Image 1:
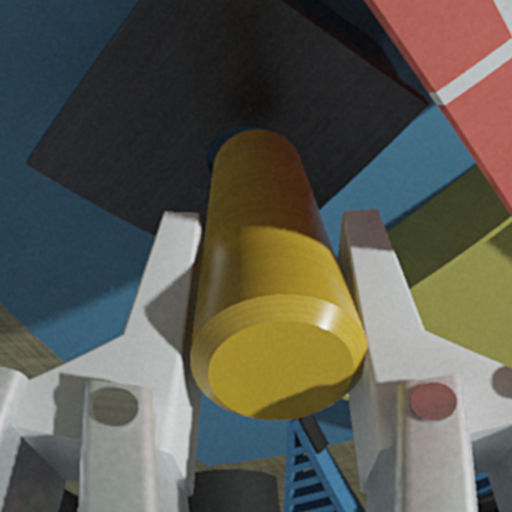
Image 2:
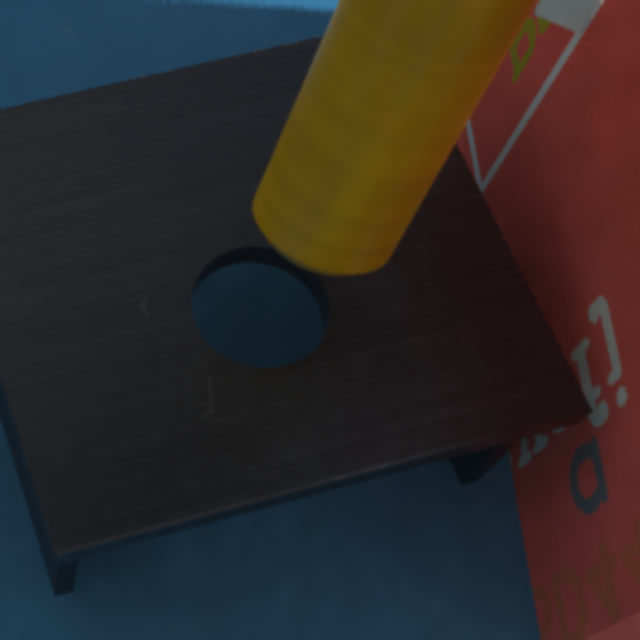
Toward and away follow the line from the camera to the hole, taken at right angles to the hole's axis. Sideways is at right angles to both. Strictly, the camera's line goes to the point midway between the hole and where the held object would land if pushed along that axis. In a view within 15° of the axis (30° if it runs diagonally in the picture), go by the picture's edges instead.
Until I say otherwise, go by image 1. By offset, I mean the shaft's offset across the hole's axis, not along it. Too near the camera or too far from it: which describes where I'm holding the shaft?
Too near the camera.

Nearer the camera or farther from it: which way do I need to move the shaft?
Farther from it.

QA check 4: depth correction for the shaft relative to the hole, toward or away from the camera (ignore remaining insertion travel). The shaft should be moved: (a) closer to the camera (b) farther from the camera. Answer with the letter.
b

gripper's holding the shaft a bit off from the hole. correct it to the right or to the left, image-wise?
to the left

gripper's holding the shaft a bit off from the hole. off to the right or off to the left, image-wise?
to the right

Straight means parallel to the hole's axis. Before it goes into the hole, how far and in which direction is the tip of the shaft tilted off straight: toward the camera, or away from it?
20° away from the camera

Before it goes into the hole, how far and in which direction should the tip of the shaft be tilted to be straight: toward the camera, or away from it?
20° toward the camera

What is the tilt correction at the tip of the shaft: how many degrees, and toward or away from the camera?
20° toward the camera
